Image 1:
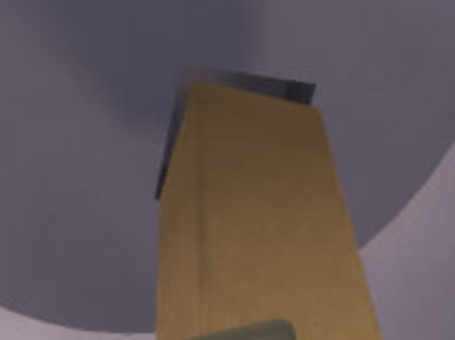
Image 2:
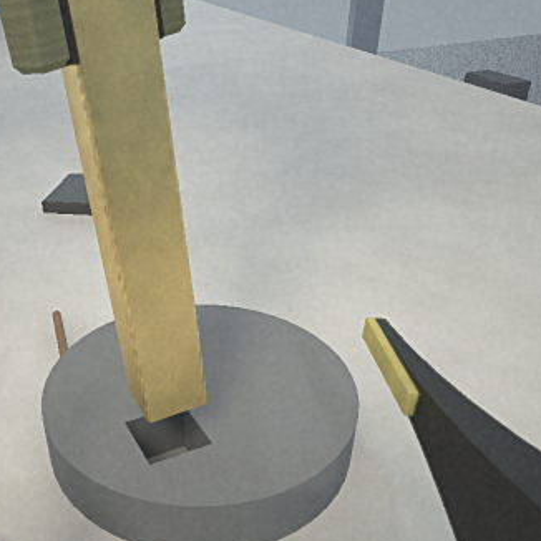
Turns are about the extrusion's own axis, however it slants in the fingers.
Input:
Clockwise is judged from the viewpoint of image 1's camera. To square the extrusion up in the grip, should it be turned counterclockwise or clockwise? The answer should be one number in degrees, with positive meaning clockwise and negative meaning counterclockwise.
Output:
-29

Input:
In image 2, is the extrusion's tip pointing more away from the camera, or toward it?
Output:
away

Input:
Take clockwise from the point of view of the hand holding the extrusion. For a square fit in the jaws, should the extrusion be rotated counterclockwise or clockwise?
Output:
counterclockwise
